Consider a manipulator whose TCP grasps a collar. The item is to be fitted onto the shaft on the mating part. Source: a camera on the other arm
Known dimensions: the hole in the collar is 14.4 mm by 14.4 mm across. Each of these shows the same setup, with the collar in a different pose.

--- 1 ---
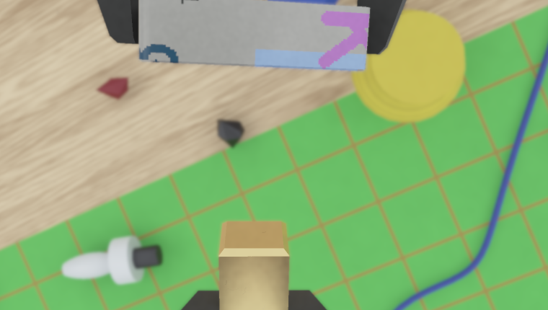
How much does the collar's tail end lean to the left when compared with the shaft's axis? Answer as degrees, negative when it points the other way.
-2

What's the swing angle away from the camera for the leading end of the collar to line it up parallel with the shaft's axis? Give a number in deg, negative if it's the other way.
11
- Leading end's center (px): (242, 64)
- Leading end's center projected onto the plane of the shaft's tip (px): (243, 227)

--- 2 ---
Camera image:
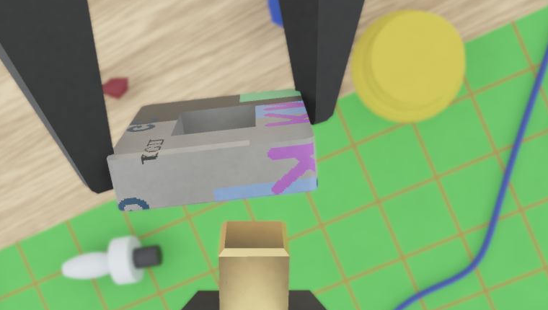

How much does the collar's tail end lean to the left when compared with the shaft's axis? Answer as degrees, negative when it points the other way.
7

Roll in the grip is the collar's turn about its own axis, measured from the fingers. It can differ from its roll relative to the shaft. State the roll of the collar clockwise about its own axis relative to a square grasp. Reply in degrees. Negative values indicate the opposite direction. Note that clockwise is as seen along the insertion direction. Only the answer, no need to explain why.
32

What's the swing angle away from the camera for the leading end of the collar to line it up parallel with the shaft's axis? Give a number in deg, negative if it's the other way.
0
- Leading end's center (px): (222, 165)
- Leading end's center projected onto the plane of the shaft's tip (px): (223, 219)

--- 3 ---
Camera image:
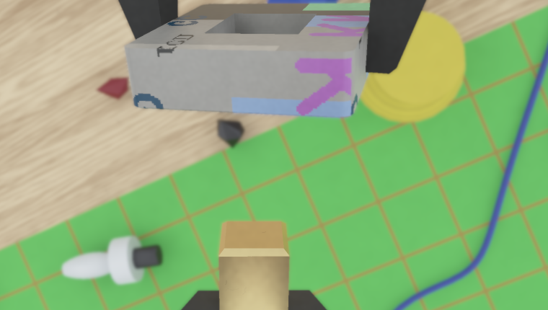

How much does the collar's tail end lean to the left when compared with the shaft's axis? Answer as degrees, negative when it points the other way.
4

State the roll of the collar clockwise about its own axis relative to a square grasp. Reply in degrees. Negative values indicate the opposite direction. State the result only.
0

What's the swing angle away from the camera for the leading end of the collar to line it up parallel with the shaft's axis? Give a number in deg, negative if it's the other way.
-4
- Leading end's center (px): (266, 78)
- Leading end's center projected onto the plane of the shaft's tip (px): (264, 234)

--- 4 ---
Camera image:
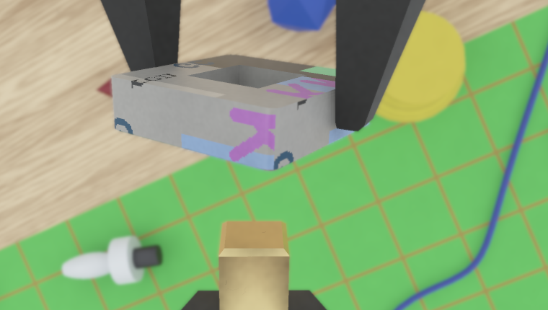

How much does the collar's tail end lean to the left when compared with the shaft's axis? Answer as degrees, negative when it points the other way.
-1

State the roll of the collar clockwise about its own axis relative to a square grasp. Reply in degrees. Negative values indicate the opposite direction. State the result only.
8

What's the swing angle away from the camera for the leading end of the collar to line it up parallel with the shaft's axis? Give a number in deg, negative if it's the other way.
2
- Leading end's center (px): (247, 126)
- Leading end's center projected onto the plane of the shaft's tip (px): (247, 228)

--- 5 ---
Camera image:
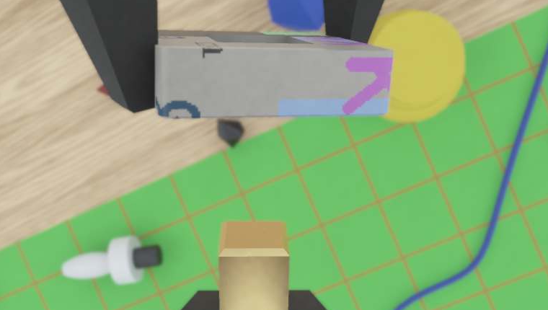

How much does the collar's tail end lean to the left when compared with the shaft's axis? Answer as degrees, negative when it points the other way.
-2

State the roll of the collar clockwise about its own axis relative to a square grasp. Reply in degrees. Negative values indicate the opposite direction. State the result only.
25

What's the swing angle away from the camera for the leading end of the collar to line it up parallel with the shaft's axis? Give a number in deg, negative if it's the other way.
5
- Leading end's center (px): (254, 95)
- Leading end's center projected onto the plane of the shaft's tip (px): (253, 241)

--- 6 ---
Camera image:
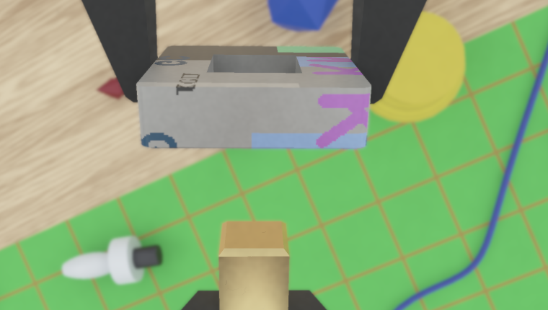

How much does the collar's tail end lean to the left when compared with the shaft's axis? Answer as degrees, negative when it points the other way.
0

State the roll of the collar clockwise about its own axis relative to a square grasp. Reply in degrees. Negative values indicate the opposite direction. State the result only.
0

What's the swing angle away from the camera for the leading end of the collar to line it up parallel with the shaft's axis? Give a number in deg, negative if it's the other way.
0
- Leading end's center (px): (254, 116)
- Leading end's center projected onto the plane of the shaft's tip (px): (254, 234)

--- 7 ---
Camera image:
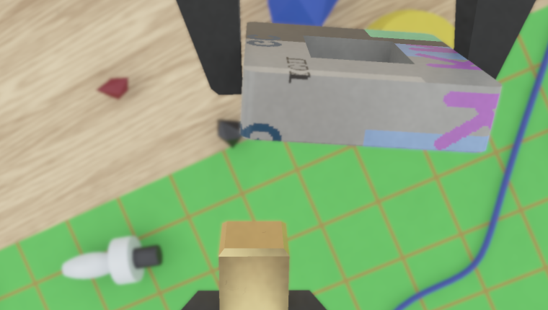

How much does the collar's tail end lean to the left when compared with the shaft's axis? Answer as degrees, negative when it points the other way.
-4

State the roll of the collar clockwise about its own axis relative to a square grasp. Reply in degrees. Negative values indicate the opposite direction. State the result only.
0

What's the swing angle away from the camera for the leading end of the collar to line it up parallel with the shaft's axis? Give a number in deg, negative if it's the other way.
-3
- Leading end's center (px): (347, 106)
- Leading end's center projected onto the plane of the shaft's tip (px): (337, 254)

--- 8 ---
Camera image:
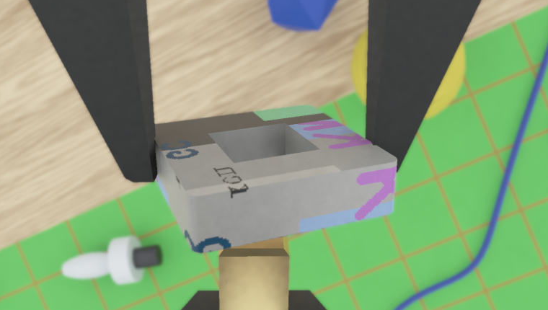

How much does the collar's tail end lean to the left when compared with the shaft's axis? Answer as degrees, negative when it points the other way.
2

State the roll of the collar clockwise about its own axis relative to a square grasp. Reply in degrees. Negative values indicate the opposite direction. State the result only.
-20

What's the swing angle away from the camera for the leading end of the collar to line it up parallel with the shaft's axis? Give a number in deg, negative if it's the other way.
-1
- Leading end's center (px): (262, 190)
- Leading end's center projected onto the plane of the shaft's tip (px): (262, 242)
